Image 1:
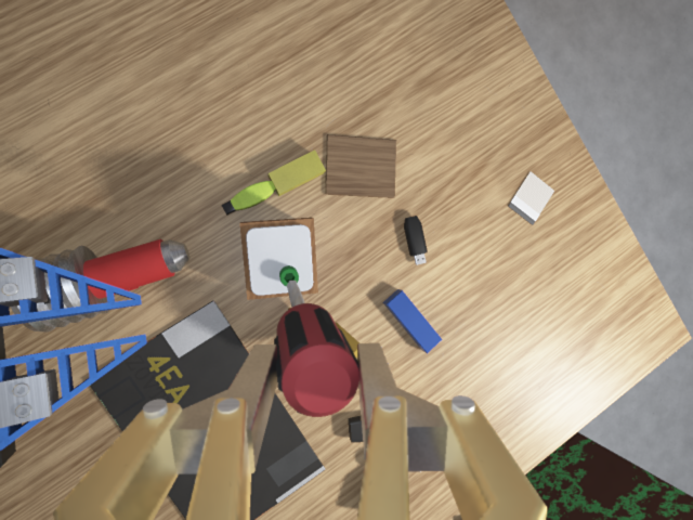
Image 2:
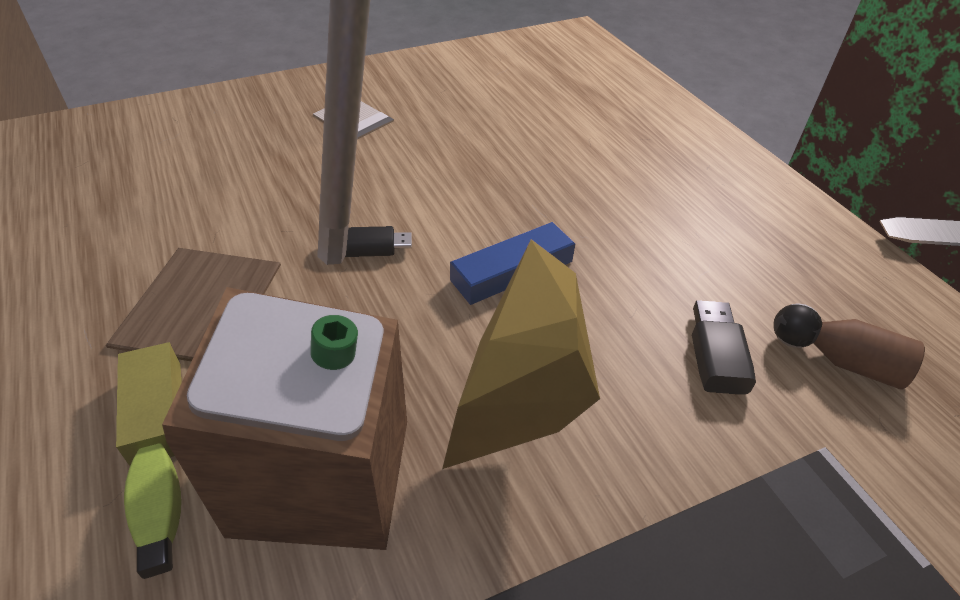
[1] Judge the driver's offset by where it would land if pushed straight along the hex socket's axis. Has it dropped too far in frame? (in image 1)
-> No

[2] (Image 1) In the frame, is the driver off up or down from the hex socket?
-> up

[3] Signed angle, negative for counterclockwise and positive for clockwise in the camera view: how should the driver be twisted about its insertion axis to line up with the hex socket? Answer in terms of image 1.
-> -7°
